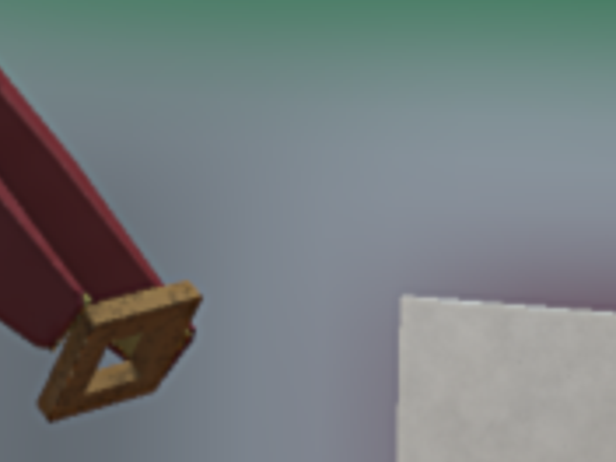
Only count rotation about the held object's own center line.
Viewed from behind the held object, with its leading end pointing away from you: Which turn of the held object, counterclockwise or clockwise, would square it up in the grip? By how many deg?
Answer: Counterclockwise, 29°
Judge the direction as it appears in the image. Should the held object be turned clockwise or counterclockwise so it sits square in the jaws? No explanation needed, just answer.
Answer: Clockwise
